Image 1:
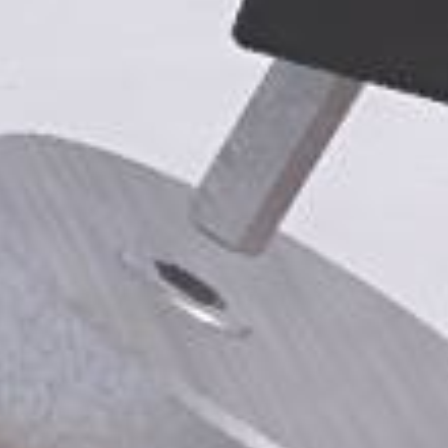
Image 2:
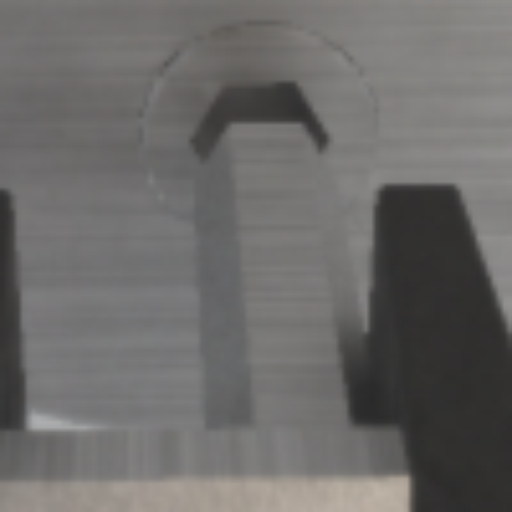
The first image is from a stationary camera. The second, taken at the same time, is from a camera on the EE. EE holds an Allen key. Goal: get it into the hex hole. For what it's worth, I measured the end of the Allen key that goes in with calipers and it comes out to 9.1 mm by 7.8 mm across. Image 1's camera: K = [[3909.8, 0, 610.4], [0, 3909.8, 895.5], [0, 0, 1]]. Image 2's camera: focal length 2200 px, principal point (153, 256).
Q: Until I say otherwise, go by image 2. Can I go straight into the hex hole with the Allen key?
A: Yes. It's lined up and straight, so slide it straight in.
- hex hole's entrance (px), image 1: (190, 285)
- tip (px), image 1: (220, 235)
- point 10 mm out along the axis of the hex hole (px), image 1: (240, 202)
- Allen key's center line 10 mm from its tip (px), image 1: (271, 152)
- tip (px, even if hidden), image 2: (264, 177)
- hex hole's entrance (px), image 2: (259, 140)
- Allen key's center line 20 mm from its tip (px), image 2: (281, 322)
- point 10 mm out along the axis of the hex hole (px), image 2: (268, 203)
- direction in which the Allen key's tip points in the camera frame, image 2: [0.00, -0.43, 0.90]
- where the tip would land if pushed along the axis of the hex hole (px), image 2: (259, 140)
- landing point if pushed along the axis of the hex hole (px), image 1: (190, 285)

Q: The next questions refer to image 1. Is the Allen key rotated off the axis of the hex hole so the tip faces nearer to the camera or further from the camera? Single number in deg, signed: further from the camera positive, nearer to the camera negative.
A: 0
